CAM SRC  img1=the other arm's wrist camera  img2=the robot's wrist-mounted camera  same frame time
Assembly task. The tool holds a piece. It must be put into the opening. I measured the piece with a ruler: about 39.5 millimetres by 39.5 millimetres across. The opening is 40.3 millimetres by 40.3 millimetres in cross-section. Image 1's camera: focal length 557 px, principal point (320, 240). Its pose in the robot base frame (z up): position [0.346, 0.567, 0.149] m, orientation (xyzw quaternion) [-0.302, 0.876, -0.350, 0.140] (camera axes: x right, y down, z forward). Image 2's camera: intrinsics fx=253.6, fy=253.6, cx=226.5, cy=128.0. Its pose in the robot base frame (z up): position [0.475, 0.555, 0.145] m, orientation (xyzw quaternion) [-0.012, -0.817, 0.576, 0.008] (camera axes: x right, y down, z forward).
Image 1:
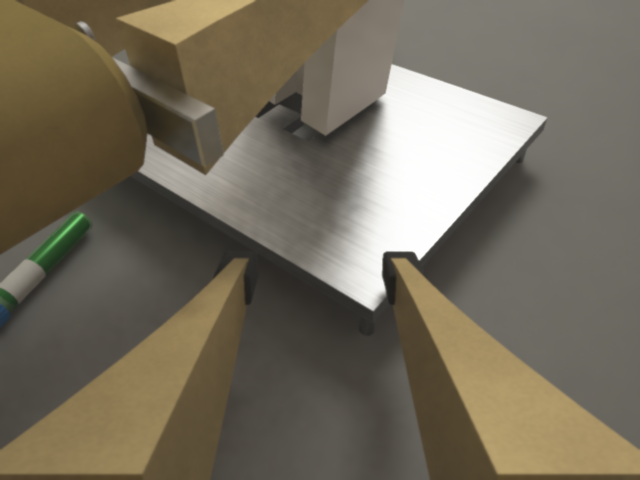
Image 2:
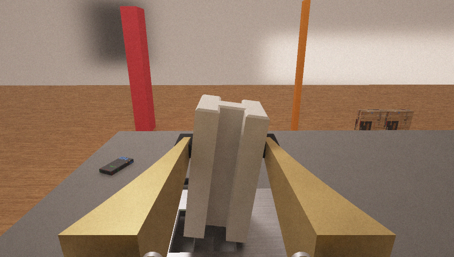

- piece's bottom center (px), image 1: (319, 94)
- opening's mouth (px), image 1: (301, 100)
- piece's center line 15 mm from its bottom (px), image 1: (322, 62)
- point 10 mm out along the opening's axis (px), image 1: (300, 78)
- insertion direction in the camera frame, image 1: [0.03, 0.70, 0.72]
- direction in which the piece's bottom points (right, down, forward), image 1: [-0.08, 0.64, 0.76]
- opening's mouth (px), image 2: (204, 227)
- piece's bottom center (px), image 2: (215, 220)
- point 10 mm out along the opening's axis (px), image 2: (204, 216)
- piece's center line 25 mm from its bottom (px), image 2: (220, 189)
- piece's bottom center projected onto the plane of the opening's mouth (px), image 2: (216, 225)
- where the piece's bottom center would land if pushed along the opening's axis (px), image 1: (320, 103)
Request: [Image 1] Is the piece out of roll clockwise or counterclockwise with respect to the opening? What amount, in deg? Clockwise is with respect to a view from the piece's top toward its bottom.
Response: 2 deg clockwise
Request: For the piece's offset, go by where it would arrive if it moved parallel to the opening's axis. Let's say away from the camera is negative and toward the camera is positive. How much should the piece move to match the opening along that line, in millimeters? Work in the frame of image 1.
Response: -3 mm
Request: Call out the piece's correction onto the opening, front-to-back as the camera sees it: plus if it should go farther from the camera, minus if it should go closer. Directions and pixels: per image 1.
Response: +3 mm
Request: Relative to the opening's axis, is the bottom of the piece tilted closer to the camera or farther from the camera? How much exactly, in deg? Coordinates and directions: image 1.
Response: 4 deg farther
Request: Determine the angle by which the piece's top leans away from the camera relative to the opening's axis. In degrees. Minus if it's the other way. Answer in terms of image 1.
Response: -4
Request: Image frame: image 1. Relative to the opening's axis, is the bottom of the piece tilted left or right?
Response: left
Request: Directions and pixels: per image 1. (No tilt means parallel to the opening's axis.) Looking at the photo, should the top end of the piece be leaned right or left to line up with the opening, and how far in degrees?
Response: Left, 6°
